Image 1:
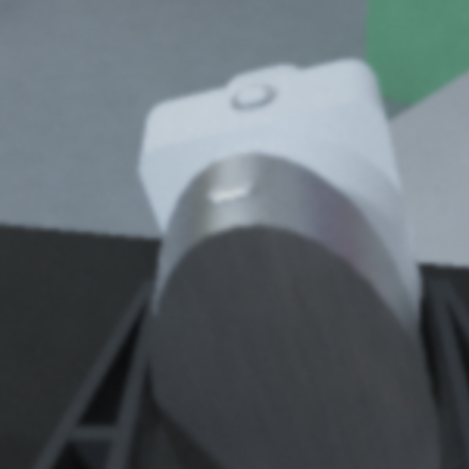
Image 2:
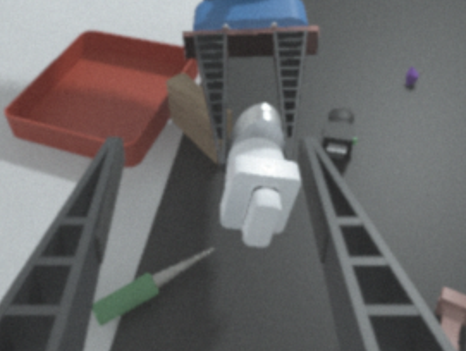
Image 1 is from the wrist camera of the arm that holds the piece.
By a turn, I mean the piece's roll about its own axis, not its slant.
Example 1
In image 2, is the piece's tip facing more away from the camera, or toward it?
Toward
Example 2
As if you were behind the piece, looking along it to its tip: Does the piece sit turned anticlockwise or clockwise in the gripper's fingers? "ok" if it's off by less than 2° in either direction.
Anticlockwise
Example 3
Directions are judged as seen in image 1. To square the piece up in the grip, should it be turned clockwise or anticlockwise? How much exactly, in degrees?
Clockwise, 14°
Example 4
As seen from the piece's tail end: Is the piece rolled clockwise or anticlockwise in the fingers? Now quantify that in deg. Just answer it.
Anticlockwise, 14°
